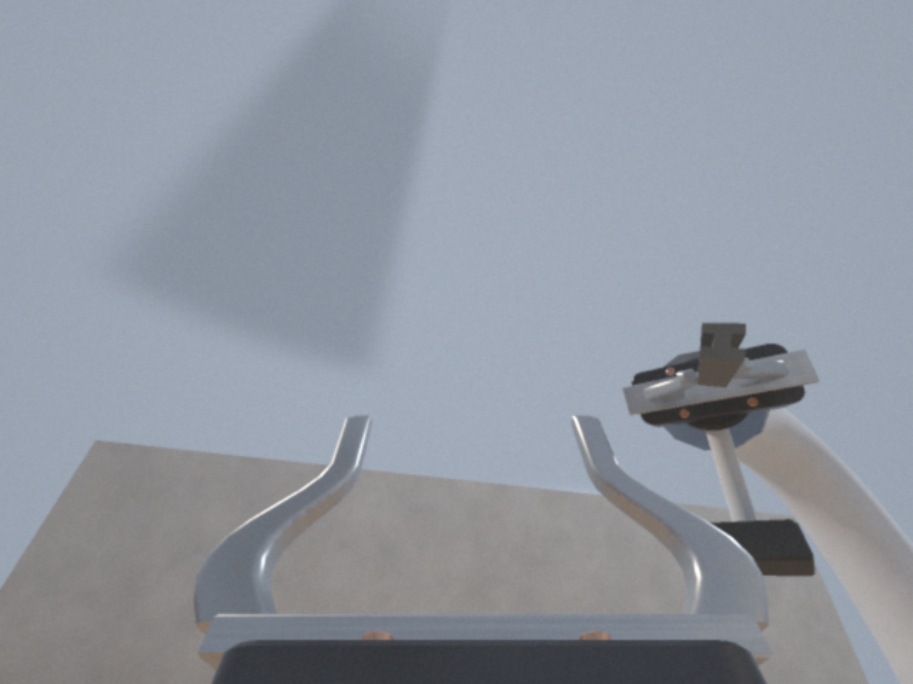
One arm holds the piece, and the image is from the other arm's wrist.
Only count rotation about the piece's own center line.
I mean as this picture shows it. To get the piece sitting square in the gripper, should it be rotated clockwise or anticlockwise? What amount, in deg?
20 degrees anticlockwise
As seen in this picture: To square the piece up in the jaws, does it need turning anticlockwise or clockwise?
anticlockwise
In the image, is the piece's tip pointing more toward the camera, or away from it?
toward
